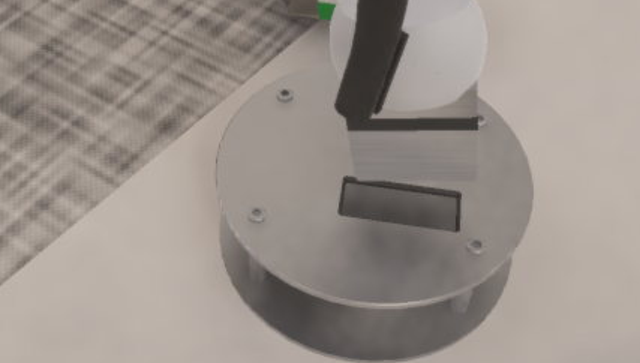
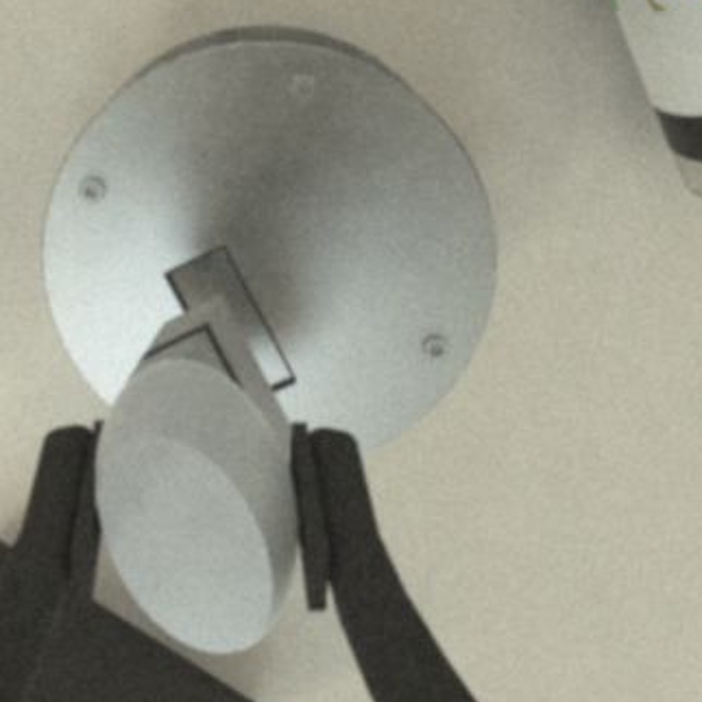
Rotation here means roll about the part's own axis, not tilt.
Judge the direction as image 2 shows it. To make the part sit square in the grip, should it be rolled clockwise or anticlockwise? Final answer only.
clockwise
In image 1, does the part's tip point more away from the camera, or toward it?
away
